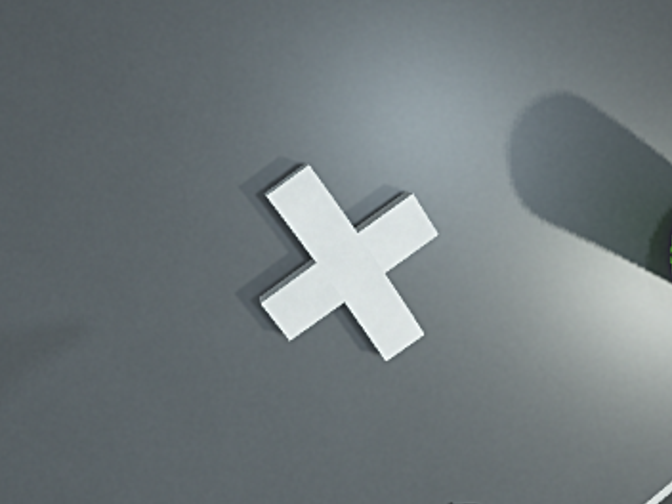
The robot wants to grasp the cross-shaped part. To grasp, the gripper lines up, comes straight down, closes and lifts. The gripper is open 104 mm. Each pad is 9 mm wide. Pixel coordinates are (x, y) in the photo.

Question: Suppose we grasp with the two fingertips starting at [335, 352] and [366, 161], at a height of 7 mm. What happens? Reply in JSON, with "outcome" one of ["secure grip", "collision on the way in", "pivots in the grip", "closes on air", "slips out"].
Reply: {"outcome": "secure grip"}
